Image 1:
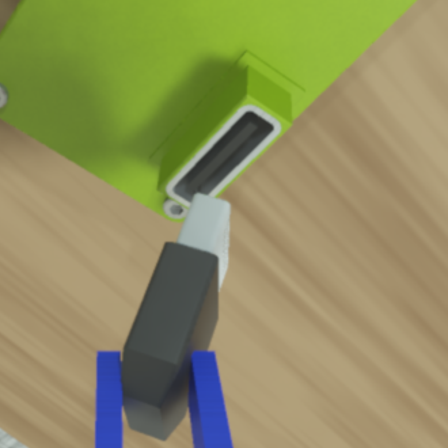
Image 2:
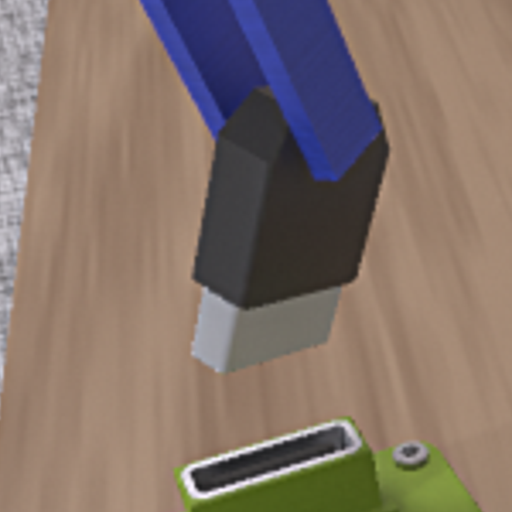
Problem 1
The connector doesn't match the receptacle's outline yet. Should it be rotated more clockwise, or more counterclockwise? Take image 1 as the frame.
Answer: It should be rotated more clockwise.
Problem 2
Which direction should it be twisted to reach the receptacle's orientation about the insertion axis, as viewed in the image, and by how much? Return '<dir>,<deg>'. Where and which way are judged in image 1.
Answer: clockwise,34
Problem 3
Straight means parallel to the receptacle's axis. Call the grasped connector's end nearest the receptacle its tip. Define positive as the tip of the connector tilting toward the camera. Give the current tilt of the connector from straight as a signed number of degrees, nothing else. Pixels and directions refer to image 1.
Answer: 20
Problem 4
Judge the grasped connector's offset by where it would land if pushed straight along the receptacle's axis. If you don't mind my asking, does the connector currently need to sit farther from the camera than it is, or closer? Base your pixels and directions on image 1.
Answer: closer
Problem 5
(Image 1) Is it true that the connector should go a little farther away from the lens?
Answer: No
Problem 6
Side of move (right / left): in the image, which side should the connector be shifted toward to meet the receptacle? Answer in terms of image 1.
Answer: Right
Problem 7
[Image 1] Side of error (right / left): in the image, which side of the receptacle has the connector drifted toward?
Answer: Left
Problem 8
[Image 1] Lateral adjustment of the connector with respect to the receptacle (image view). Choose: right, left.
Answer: Right
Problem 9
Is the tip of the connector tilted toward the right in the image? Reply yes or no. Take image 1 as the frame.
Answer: yes
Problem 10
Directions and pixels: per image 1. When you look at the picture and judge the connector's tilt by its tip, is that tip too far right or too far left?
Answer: The tip is too far right.
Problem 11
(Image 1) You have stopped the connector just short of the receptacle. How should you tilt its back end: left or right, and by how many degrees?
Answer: Right, 14°
